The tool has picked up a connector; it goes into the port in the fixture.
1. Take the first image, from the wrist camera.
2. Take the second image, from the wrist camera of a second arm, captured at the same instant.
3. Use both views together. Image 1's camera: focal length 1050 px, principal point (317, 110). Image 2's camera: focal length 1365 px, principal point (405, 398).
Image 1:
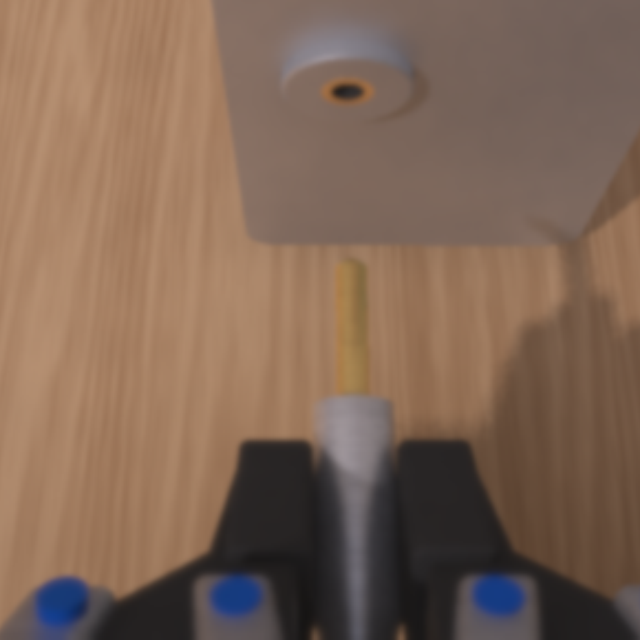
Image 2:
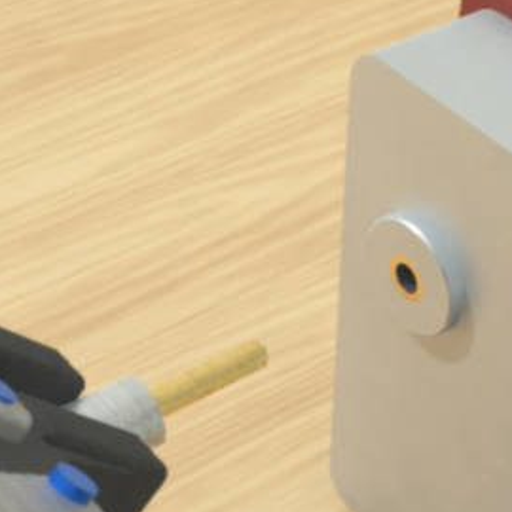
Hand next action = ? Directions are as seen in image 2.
It's lined up and straight, so slide it straight in.
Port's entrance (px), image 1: (347, 91)
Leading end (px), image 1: (351, 262)
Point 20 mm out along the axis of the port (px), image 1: (349, 225)
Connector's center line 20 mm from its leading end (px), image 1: (353, 422)
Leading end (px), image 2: (261, 351)
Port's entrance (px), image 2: (406, 278)
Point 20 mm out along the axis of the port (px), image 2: (292, 335)
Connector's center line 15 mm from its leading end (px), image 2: (164, 399)
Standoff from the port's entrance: 25.1 mm
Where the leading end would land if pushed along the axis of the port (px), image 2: (407, 279)
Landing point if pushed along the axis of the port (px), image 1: (348, 92)
